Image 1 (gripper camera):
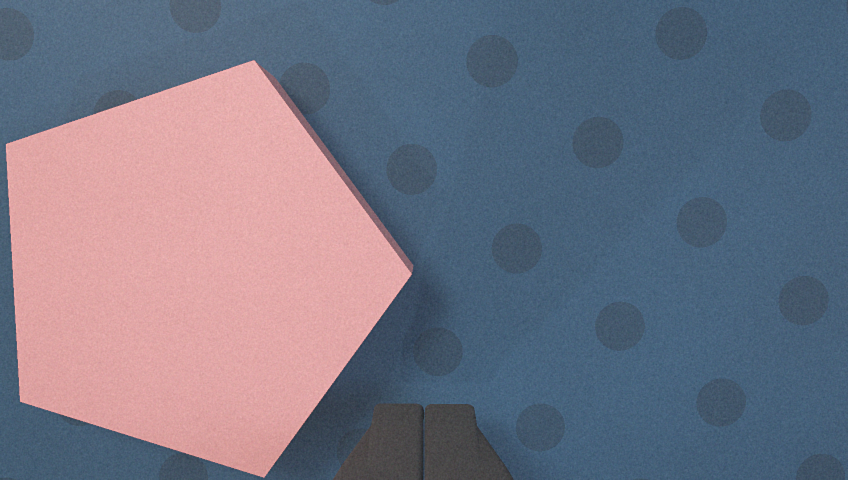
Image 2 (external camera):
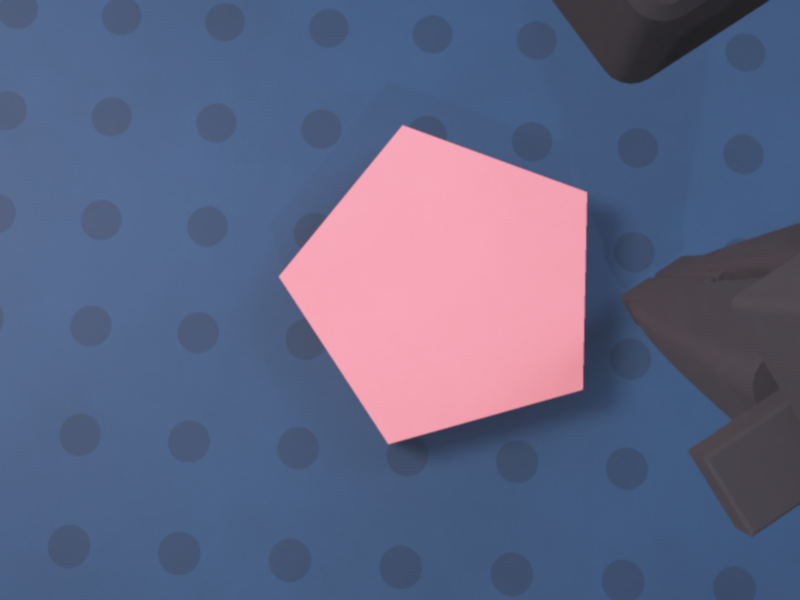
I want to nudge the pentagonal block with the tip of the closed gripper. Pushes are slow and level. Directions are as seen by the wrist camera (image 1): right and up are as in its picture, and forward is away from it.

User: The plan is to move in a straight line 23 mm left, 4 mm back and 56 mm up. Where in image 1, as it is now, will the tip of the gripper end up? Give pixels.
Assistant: (312, 157)

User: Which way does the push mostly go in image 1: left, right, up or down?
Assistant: up

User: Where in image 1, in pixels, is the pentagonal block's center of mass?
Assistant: (206, 270)

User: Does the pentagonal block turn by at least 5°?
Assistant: Yes
